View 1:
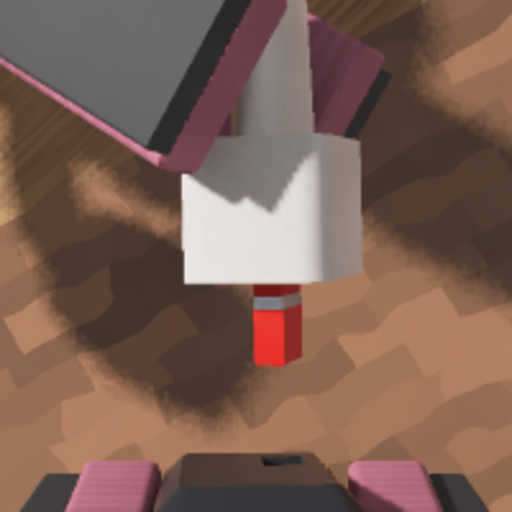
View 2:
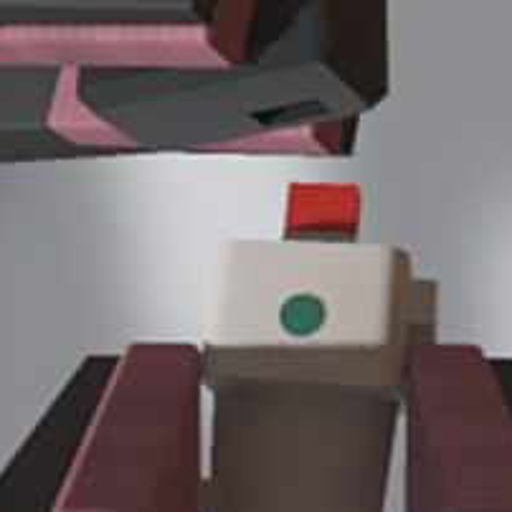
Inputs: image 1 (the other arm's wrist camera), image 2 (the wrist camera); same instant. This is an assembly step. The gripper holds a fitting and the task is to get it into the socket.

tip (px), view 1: (279, 361)
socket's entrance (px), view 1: (282, 460)
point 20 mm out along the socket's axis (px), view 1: (281, 262)
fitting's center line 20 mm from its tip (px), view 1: (275, 169)
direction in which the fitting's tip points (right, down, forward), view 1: [0.02, 1.00, 0.03]
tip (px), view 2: (325, 187)
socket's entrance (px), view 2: (290, 113)
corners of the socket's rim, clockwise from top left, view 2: (247, 113), (317, 98), (333, 113), (264, 126)
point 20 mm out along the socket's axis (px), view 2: (288, 281)
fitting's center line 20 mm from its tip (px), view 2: (308, 368)
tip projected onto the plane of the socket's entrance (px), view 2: (325, 106)
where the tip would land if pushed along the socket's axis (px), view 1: (280, 456)

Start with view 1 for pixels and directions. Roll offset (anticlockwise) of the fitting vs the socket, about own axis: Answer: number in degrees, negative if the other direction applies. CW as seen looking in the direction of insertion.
-18

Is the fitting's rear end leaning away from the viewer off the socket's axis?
no

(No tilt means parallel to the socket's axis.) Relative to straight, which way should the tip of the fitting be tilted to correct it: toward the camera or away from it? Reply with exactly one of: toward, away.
toward

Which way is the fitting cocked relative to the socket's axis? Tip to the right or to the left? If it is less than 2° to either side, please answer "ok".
ok

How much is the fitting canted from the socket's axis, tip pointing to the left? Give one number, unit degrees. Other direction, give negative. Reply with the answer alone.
-1

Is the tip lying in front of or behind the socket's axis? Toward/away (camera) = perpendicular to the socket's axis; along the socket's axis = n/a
behind

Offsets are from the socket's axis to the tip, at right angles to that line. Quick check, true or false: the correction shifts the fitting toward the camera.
True

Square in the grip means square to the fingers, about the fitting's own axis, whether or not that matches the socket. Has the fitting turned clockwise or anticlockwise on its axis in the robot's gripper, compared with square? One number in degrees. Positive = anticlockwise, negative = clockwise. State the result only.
8

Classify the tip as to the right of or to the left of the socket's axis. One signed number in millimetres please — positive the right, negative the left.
-0.3

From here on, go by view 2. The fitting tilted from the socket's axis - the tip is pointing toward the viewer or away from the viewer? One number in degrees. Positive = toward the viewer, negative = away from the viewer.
1

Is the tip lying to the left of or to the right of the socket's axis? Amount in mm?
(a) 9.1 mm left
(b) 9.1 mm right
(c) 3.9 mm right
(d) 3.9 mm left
c

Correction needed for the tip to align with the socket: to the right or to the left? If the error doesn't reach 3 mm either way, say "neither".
left
